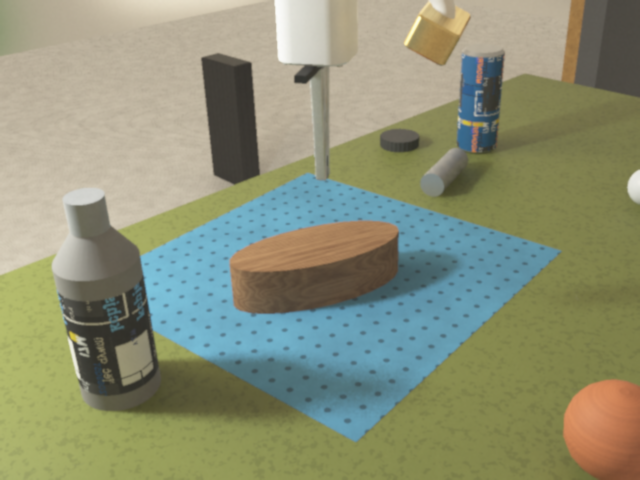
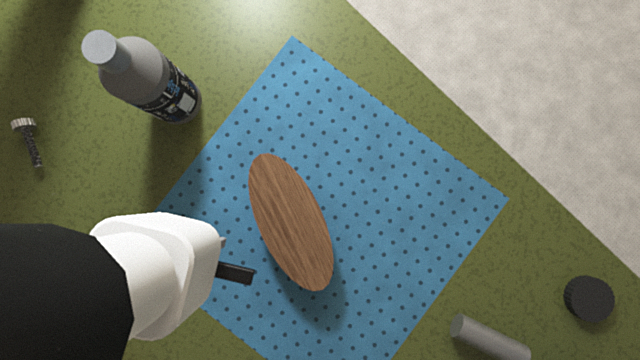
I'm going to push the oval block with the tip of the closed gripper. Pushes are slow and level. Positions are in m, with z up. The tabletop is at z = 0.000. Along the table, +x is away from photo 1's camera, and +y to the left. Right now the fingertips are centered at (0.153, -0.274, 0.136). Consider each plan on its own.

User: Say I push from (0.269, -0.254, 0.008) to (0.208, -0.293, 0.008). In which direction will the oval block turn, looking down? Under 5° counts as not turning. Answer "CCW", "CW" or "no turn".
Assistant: CW

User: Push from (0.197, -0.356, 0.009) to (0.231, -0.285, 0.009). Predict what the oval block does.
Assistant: It slides, and turns counterclockwise by about 25° (seen from above).

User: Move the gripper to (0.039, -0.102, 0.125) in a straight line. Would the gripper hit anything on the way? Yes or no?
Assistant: Yes

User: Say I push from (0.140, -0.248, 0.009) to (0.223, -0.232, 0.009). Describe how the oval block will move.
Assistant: It slides, and turns clockwise by about 40° (seen from above).

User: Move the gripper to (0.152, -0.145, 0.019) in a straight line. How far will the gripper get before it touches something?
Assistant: All the way

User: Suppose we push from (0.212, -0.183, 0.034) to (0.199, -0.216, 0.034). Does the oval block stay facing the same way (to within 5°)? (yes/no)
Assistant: no

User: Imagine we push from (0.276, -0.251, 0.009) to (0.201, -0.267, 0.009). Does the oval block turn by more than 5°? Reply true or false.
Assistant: false

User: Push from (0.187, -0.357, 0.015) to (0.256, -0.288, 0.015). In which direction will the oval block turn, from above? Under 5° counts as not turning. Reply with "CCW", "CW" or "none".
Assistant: CCW

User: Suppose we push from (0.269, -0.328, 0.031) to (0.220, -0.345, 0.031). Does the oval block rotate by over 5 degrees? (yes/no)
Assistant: yes

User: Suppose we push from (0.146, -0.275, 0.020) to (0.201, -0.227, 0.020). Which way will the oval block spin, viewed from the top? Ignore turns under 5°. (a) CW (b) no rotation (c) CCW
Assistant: a

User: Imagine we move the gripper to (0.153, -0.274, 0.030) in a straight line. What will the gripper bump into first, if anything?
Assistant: Nothing

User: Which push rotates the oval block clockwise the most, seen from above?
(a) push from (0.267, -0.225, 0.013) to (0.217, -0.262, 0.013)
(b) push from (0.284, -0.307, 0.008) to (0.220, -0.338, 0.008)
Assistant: (b)

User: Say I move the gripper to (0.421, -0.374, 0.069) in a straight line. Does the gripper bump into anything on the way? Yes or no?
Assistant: No

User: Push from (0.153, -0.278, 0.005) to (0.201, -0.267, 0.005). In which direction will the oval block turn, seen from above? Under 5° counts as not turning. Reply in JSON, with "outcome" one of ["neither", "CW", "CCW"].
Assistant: {"outcome": "neither"}
